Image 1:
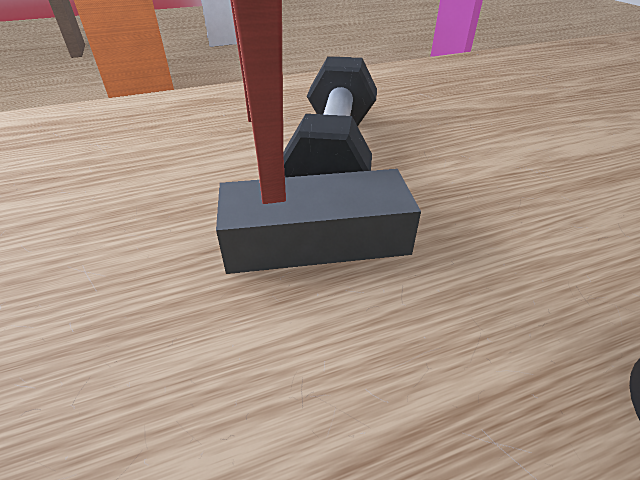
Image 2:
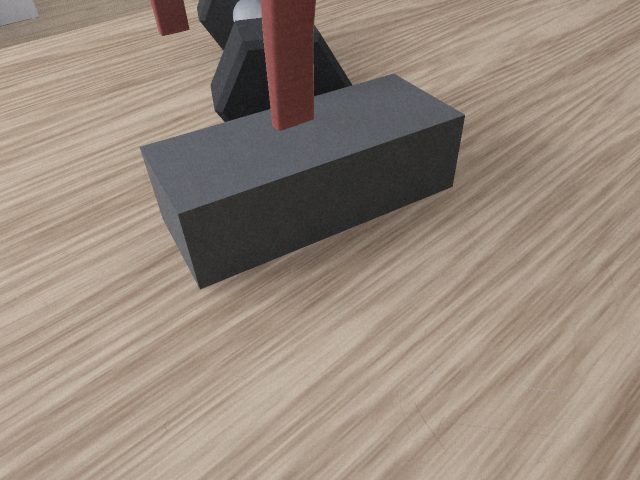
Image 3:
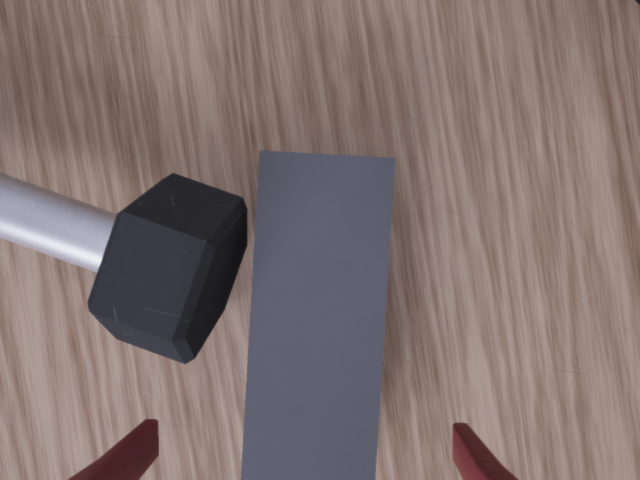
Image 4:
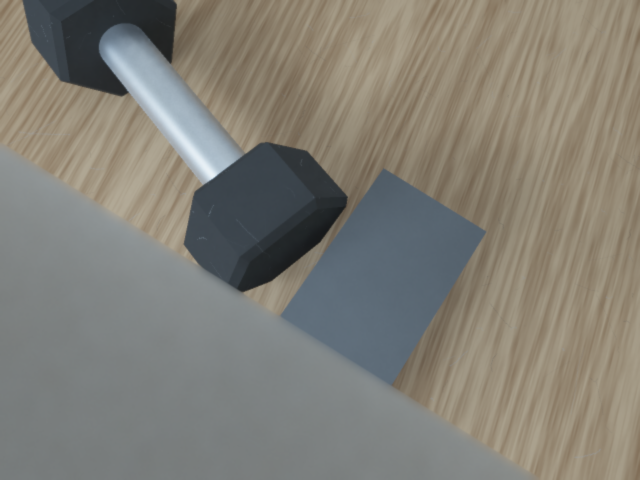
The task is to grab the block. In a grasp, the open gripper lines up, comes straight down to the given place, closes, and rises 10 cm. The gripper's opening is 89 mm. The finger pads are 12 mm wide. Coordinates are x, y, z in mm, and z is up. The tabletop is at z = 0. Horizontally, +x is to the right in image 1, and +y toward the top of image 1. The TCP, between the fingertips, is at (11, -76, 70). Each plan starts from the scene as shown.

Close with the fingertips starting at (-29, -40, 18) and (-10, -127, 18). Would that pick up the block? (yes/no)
yes

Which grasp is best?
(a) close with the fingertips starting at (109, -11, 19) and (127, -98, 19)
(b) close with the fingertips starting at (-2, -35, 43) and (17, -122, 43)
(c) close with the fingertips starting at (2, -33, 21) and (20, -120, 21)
(c)

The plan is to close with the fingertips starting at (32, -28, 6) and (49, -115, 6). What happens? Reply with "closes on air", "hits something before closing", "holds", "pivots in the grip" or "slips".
hits something before closing

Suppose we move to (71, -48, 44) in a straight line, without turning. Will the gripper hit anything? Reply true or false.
true
